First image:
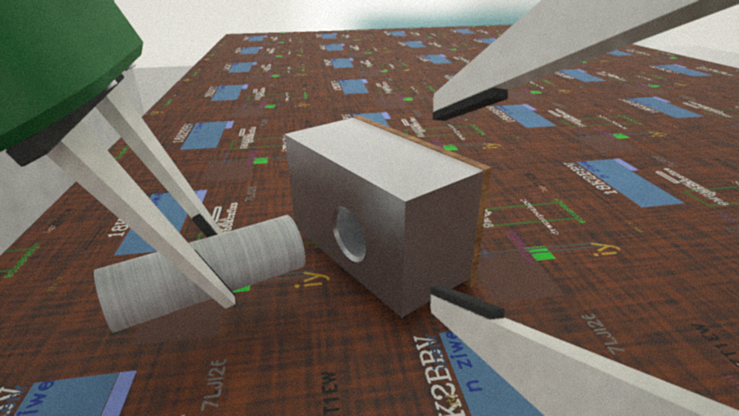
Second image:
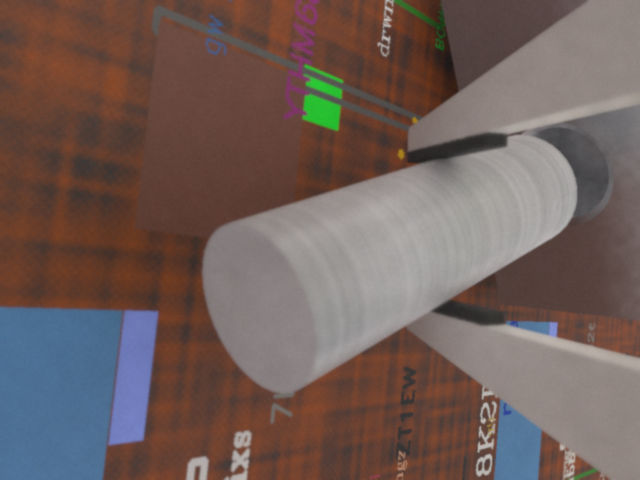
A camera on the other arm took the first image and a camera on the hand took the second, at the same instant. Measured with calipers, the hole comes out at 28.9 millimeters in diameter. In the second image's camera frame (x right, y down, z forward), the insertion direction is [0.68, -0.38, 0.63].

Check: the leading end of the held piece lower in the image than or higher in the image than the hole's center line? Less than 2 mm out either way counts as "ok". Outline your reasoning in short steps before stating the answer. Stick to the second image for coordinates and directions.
Tip at x=521, y=190, hole at x=556, y=176
Gap along the axis ≈ 30.4 mm
Pushed straight in, it lands at x=569, y=156
Its miss has a component of 22.9 px toward the top of the picture
Scale that way ≈ 3.17 px/mm
Offset = 22.9 / 3.17 = 7.2 mm
So: higher
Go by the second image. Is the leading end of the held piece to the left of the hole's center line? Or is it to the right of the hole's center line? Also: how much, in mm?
right, 2.6 mm
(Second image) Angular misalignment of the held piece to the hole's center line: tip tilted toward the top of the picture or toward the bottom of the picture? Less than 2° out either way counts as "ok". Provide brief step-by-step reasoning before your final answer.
Tip at x=521, y=190
50 mm back along its center line: x=403, y=243
If it were straight, that would be at x=409, y=269
The difference has a component of 22.1 px toward the top of the picture
At about 4.12 px/mm, that's 22.1 / 4.12 = 5.4 mm
Its tail end leans asin(5.4 / 50) = 6° that way, so its tip points toward the bottom of the picture
So: down
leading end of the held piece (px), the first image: x=294, y=241
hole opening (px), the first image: x=348, y=234
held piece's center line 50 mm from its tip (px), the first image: x=196, y=272
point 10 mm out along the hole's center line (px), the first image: x=333, y=240
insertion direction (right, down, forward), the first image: [0.79, -0.30, 0.53]
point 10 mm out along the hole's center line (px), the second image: x=541, y=186
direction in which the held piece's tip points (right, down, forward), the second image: [0.71, -0.27, 0.66]
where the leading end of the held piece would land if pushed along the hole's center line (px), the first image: x=341, y=222
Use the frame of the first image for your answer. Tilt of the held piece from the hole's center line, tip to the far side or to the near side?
near side
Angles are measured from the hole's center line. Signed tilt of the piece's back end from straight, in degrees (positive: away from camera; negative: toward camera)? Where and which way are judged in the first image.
+6°
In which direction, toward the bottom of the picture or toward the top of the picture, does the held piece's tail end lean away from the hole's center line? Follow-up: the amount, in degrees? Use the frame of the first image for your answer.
up, 4°
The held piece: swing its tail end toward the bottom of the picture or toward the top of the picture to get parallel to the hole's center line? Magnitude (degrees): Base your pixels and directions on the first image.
down, 4°
